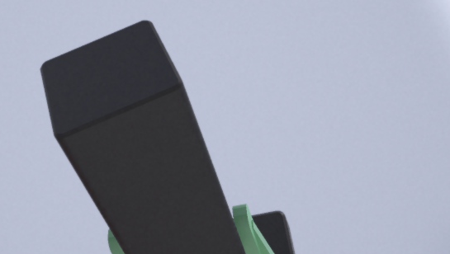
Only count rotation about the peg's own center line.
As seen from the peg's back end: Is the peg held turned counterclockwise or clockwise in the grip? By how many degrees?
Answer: 17° clockwise
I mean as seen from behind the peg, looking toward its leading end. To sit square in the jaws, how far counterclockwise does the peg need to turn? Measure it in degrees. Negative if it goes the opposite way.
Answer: 17
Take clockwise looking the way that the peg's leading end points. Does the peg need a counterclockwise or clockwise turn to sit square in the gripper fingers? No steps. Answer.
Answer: counterclockwise
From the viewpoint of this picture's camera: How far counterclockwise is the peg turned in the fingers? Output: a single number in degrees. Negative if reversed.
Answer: 17
